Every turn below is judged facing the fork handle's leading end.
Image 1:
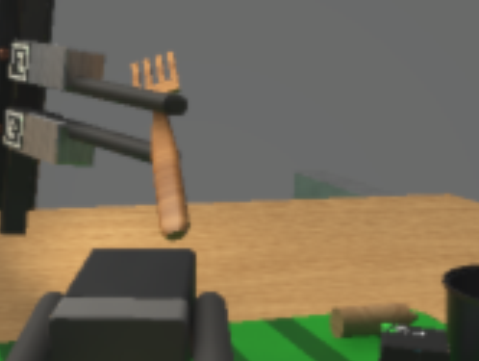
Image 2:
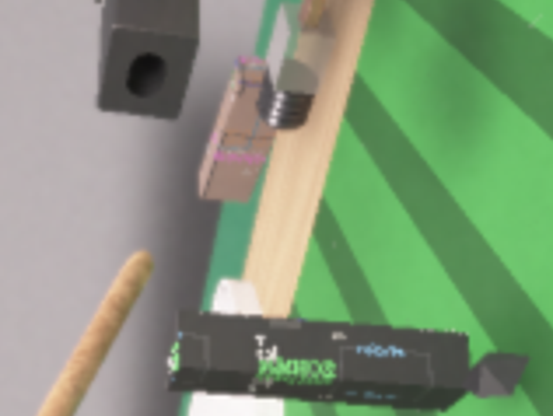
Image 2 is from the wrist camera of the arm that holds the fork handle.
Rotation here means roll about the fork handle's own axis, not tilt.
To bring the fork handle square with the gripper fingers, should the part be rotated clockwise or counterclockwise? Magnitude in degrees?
Clockwise, 27°

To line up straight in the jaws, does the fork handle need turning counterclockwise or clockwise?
Clockwise

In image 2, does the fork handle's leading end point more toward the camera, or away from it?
Away

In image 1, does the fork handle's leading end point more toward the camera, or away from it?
Toward
